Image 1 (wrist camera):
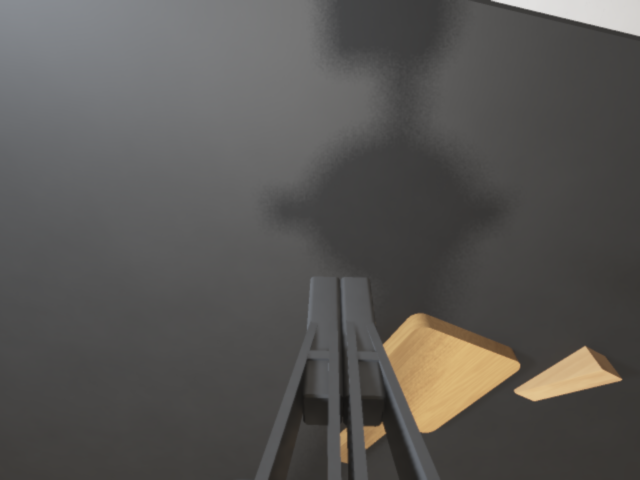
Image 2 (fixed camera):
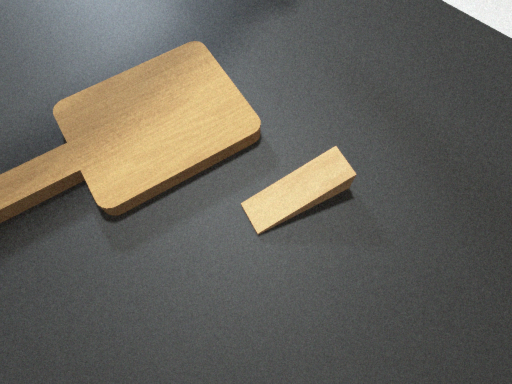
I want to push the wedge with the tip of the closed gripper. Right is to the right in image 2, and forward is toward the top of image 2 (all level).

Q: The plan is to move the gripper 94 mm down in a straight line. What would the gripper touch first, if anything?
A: Nothing
